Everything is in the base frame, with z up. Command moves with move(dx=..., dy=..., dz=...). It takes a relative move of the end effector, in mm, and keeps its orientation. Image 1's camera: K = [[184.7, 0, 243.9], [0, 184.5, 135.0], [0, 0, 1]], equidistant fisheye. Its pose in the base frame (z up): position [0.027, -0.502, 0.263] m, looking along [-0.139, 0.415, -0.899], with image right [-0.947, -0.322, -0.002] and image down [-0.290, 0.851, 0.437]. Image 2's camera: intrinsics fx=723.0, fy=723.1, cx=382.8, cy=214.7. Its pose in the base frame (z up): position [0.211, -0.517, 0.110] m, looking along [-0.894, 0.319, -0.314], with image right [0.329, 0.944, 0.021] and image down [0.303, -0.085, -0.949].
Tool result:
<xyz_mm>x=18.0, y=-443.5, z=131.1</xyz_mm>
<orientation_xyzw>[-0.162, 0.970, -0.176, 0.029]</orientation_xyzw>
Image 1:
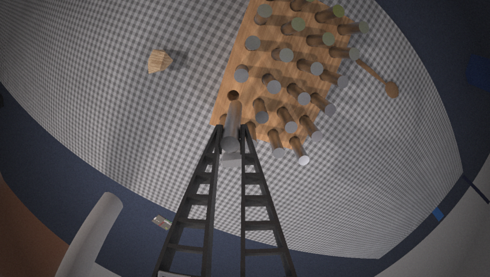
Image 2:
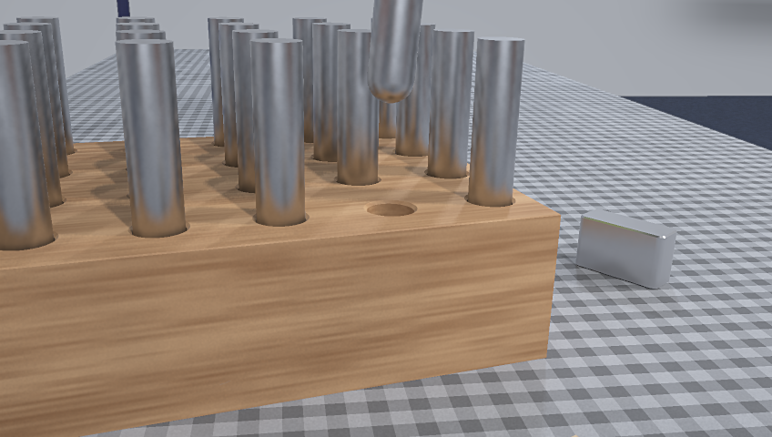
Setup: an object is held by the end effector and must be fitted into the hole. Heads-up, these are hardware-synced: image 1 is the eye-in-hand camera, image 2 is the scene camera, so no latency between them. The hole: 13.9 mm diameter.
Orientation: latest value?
[-0.162, 0.970, -0.176, 0.029]

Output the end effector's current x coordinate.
18.0

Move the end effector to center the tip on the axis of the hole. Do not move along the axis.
move(dx=4.8, dy=-0.3, dz=0.0)
